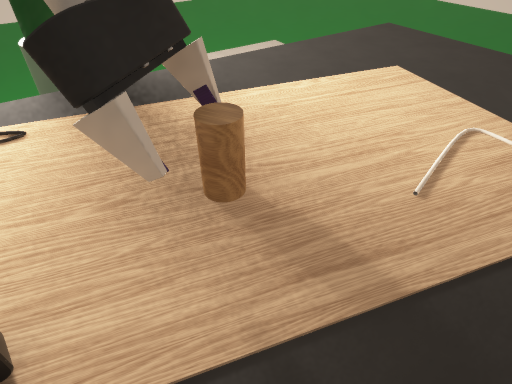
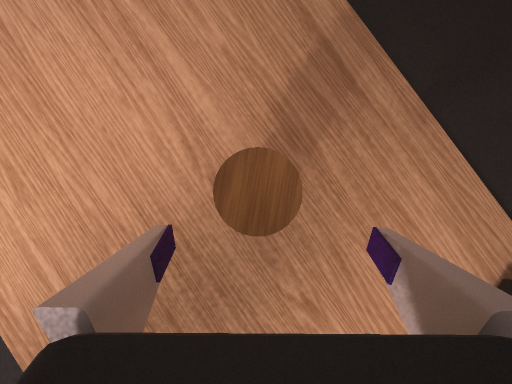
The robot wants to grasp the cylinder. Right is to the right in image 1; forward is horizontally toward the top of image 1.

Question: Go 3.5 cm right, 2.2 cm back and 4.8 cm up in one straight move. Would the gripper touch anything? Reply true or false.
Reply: false
